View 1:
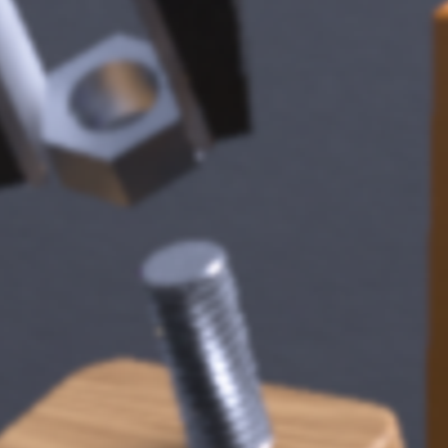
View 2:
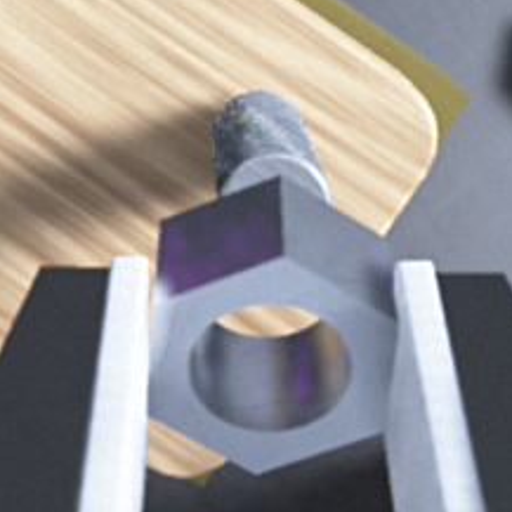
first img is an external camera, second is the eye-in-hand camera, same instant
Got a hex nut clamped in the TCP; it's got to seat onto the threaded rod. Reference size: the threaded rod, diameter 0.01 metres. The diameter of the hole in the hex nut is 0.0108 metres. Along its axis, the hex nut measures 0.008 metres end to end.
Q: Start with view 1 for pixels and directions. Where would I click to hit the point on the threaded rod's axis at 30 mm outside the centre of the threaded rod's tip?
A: (117, 25)
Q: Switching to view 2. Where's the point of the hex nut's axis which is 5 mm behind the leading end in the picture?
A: (268, 330)
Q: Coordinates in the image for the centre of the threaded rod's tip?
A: (275, 211)
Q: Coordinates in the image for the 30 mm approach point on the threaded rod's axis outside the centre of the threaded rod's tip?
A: (311, 375)
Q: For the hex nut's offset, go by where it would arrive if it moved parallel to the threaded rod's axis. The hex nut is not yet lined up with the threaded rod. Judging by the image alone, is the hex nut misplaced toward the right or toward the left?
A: Toward the left
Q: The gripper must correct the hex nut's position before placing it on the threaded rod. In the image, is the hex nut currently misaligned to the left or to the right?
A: To the left
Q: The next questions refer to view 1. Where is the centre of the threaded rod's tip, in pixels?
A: (182, 262)
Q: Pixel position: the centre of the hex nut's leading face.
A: (134, 146)
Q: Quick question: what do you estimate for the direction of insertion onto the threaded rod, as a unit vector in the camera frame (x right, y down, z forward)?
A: [0.24, 0.91, 0.32]
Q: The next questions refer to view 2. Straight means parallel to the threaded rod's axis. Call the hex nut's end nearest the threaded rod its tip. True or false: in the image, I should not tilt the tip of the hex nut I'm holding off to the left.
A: False
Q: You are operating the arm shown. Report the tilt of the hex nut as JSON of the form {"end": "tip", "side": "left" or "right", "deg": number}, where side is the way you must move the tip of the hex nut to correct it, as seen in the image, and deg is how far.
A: {"end": "tip", "side": "left", "deg": 6}
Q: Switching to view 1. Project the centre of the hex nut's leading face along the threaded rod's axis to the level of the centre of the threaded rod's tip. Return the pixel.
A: (167, 264)
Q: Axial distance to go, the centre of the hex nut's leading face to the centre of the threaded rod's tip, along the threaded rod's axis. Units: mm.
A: 15 mm
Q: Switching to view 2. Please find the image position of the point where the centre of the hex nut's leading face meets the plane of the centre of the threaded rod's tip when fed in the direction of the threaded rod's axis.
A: (255, 209)
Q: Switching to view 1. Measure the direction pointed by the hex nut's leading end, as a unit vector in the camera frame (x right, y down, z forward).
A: [0.28, 0.73, 0.63]
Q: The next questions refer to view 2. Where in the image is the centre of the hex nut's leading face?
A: (266, 278)
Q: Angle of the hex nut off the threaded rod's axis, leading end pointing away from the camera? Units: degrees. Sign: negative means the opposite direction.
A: -20
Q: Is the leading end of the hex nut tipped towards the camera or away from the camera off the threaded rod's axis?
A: towards
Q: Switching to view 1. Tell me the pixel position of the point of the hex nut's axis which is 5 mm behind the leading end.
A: (122, 116)
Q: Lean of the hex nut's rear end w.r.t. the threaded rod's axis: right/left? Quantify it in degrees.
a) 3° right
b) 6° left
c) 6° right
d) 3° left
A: b
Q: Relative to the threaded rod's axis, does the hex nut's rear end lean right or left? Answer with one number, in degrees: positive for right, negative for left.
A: -6
